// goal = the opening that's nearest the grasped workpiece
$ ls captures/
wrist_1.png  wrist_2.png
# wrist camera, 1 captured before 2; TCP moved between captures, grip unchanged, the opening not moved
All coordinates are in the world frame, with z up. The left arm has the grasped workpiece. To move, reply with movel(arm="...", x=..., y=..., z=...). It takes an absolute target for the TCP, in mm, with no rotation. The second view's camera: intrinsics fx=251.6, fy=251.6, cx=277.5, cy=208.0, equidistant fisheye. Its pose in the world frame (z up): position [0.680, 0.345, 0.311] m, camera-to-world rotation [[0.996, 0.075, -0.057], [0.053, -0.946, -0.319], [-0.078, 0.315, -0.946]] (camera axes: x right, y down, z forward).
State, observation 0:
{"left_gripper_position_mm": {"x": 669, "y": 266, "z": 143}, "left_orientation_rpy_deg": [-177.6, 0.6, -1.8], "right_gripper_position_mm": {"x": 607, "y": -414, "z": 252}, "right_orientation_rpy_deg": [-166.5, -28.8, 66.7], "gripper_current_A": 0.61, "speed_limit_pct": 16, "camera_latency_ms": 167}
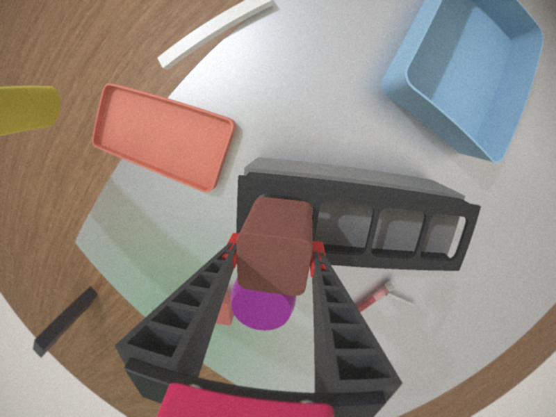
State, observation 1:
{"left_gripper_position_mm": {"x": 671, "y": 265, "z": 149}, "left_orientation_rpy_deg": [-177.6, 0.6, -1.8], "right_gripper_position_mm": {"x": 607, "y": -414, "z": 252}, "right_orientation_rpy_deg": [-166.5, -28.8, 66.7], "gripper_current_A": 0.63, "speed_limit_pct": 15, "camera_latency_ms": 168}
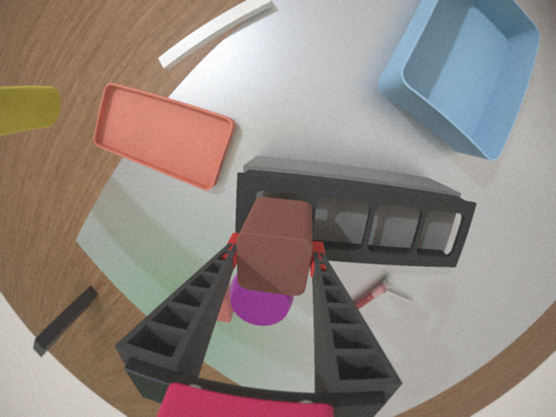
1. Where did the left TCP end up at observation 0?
{"x": 669, "y": 266, "z": 143}
